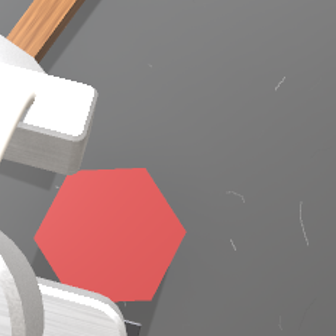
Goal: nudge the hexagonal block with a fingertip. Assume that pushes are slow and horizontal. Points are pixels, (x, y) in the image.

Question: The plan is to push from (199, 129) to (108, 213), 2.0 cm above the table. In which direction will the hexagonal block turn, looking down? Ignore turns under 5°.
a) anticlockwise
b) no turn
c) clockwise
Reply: a
